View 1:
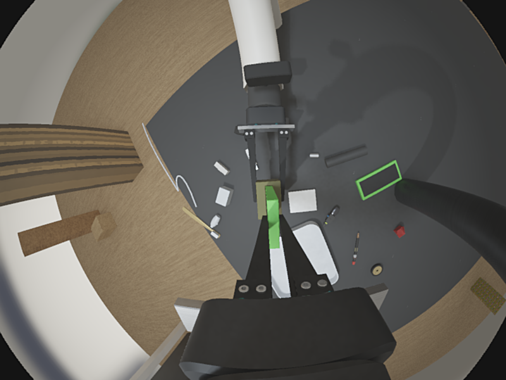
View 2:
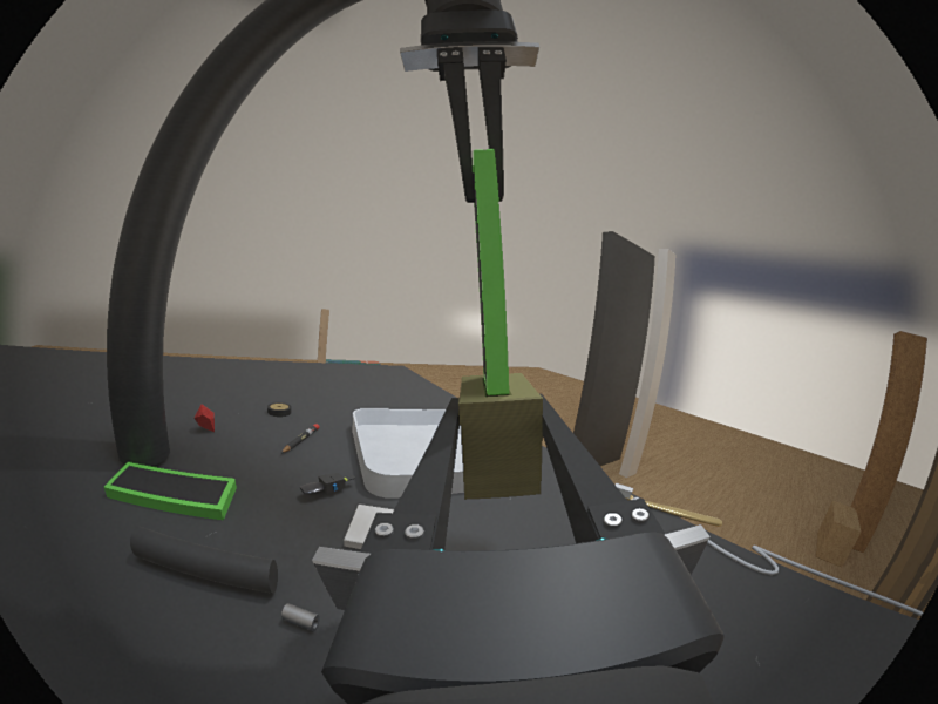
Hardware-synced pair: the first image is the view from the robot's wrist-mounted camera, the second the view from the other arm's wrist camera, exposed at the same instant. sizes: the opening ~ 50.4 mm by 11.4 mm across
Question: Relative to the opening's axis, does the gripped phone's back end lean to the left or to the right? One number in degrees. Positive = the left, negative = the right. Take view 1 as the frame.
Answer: 0

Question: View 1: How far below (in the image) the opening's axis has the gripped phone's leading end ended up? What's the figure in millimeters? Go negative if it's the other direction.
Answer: 0.0

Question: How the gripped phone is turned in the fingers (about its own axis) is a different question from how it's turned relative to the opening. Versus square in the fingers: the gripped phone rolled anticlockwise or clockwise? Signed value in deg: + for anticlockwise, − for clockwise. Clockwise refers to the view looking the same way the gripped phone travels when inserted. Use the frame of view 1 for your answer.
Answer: 0

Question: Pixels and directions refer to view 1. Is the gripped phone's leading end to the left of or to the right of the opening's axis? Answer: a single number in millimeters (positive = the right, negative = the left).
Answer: 0.0

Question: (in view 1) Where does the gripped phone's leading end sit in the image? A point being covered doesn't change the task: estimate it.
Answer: x=269, y=201

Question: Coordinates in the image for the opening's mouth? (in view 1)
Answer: x=269, y=201

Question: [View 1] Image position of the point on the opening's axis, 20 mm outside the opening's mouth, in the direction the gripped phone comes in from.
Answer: x=270, y=203

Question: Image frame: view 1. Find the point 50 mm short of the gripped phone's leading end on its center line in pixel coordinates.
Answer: x=270, y=208

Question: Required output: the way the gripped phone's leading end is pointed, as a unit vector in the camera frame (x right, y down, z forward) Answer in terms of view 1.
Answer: [0.08, -0.13, 0.99]

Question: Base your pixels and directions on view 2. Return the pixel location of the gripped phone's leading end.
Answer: x=494, y=384

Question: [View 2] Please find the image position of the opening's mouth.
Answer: x=494, y=384

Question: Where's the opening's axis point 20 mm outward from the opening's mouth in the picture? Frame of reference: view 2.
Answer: x=493, y=348

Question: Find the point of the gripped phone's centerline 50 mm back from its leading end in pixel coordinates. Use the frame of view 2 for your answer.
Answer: x=490, y=294

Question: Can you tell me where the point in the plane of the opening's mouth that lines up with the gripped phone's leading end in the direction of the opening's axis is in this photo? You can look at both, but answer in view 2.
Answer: x=494, y=384

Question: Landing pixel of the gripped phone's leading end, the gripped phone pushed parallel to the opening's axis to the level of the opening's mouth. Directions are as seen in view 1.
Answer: x=269, y=201

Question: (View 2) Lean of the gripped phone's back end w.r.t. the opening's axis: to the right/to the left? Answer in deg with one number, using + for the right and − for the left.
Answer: 0
